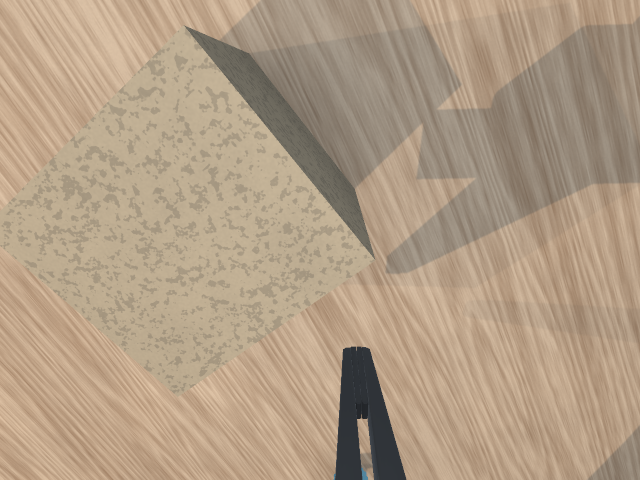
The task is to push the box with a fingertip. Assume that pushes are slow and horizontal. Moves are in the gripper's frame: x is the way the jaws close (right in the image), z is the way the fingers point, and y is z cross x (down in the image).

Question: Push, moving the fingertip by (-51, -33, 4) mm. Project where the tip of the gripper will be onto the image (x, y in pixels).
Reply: (214, 278)

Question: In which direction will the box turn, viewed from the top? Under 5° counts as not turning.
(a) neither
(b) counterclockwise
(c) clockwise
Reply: c

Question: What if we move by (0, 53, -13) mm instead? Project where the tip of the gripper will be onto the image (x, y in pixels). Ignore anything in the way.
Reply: (355, 470)

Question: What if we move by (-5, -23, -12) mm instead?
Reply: (344, 328)
